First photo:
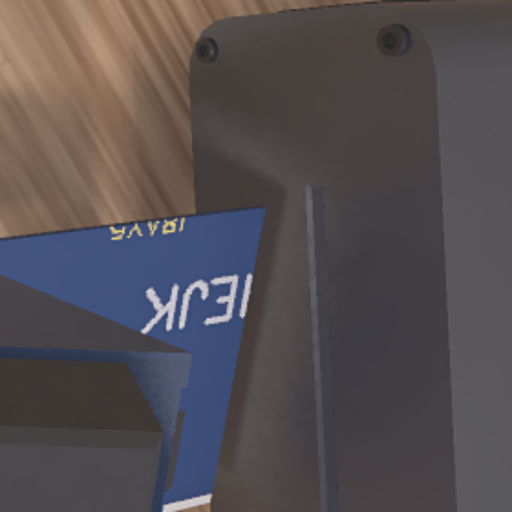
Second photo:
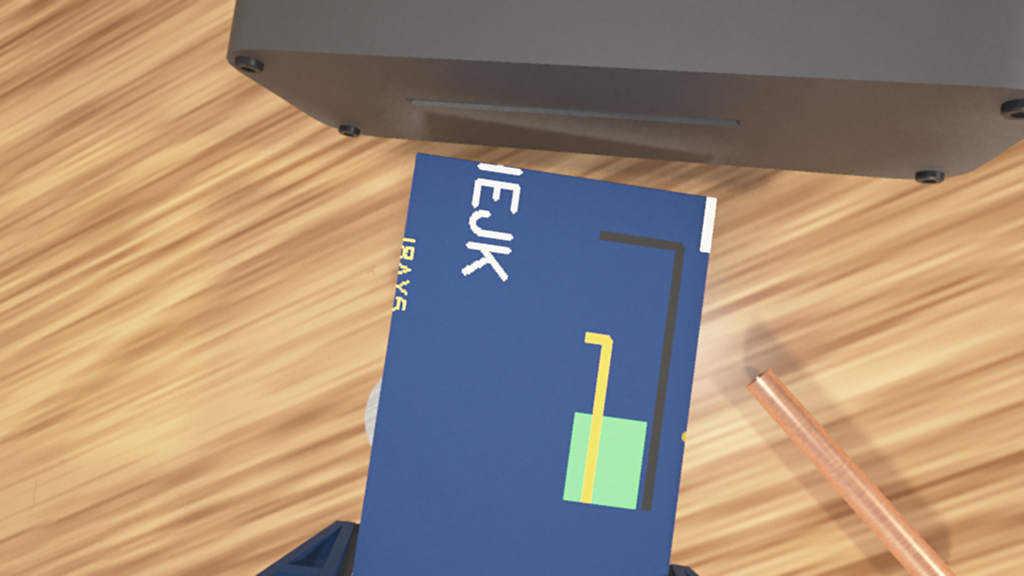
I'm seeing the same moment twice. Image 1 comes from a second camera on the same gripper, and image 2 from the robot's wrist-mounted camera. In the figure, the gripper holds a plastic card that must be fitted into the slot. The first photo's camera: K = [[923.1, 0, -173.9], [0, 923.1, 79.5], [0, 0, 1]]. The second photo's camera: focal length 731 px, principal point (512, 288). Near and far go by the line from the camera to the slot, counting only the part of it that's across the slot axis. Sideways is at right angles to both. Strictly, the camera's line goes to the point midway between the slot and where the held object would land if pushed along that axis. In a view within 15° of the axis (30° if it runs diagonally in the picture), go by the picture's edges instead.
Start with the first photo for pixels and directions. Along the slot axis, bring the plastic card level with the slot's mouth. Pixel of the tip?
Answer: (277, 352)

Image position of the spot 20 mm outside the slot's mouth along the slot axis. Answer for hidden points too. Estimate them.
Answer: (219, 387)

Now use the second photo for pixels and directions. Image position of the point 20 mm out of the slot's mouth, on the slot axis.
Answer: (547, 229)

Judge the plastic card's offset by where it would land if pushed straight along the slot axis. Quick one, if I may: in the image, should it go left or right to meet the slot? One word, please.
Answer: left

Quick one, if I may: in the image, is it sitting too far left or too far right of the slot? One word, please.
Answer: right

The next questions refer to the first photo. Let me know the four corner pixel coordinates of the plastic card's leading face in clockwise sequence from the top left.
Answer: (260, 213), (264, 215), (212, 495), (208, 491)

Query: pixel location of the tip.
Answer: (235, 360)

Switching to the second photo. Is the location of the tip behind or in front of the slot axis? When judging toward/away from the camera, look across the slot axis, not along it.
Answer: Behind

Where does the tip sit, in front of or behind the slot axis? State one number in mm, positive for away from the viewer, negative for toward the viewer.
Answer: +8.7

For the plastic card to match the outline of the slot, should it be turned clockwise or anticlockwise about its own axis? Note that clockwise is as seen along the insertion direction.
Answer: Anticlockwise

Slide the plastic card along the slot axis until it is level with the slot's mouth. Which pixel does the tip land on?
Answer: (574, 127)

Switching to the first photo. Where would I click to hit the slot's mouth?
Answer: (323, 366)

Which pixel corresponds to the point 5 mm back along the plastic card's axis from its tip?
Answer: (210, 365)

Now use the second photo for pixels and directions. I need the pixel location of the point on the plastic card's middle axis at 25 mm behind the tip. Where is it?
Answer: (548, 314)

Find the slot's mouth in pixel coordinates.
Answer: (564, 111)

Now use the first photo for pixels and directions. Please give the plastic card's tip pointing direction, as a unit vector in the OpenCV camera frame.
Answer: [0.94, -0.05, 0.33]

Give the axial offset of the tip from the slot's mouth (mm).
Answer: 8.7

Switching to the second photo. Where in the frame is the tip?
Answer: (567, 175)

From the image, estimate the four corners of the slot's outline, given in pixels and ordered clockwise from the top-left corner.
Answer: (409, 99), (735, 120), (734, 125), (413, 103)
